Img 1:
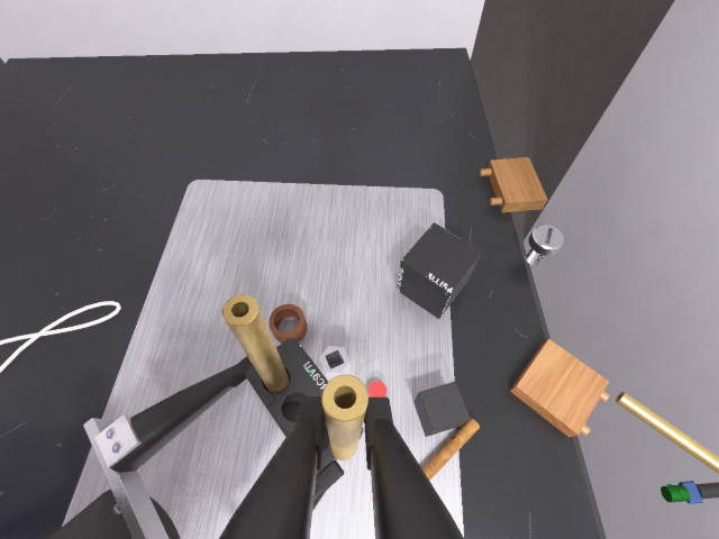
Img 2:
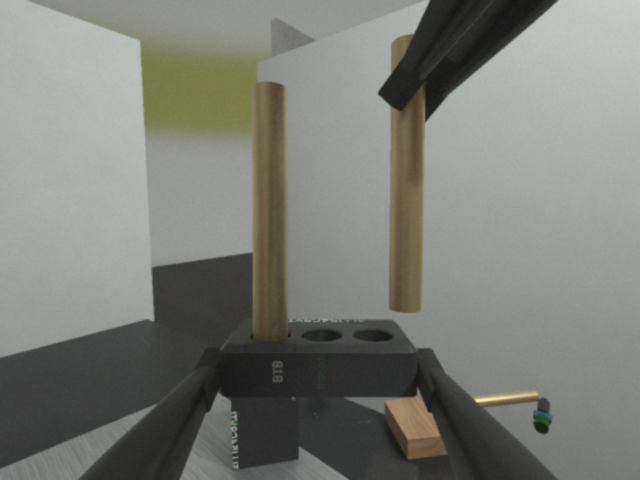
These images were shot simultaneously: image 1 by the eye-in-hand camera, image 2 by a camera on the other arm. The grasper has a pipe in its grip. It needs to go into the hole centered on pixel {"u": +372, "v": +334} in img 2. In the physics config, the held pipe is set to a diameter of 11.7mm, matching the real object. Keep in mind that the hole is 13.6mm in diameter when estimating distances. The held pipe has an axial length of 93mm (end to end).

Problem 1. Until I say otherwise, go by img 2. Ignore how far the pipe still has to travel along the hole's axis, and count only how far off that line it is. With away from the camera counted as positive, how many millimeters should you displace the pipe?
-9.3 mm
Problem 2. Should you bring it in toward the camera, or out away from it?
In toward the camera
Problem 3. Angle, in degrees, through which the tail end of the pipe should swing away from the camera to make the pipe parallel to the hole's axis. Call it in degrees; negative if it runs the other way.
0.0
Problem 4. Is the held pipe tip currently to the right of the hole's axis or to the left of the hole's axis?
right
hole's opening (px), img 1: (316, 435)
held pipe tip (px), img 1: (344, 446)
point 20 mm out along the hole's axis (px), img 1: (313, 428)
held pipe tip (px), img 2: (405, 308)
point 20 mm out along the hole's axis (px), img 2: (373, 275)
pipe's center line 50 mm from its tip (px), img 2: (407, 168)
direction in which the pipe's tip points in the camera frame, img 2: [0.00, 1.00, 0.04]
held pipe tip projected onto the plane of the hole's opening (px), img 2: (405, 328)
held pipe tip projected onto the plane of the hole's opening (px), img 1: (344, 448)
